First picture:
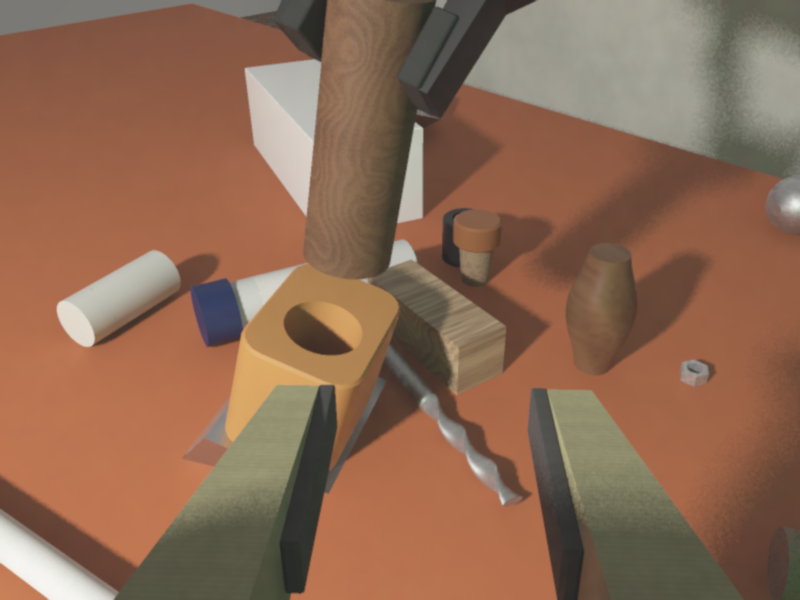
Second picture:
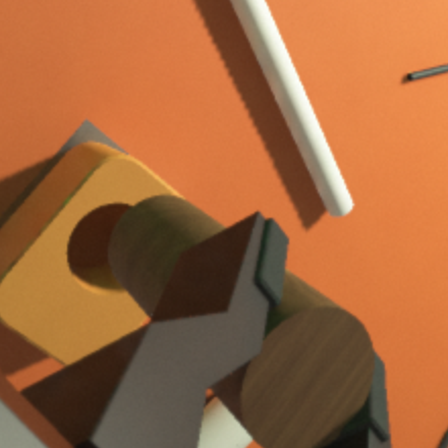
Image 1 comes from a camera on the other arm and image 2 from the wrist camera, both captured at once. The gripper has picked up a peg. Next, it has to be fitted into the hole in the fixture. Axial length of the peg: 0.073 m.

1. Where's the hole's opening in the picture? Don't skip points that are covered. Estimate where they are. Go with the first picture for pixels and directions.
(323, 327)
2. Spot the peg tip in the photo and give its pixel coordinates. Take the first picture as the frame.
(347, 255)
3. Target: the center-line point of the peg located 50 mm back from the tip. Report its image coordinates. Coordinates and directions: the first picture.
(370, 85)
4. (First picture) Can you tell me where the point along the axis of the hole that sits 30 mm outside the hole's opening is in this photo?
(343, 254)
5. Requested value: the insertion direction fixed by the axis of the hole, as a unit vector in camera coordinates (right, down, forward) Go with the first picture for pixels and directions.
[-0.26, 0.76, 0.60]
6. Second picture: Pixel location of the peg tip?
(159, 245)
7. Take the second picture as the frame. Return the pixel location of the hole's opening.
(114, 248)
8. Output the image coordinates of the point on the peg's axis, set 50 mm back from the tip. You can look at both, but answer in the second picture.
(249, 325)
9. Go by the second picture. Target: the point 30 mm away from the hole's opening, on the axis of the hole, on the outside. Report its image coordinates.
(140, 274)
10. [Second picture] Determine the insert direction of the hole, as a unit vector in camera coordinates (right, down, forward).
[-0.44, -0.02, 0.90]
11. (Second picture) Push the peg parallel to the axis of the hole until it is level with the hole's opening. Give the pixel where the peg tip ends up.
(124, 219)
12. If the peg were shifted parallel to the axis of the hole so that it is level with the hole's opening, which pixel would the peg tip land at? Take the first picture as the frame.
(322, 345)
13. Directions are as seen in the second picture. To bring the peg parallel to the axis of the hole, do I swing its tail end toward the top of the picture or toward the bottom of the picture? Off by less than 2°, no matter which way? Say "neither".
Up
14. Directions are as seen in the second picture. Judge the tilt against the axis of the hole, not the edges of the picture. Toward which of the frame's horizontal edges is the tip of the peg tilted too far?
Toward the top edge
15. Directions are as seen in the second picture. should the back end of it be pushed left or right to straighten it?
left
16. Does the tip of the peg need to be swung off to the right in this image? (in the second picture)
Yes.
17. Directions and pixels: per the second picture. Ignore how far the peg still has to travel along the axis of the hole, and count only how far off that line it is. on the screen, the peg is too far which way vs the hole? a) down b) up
b
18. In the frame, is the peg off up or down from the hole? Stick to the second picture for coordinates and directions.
up
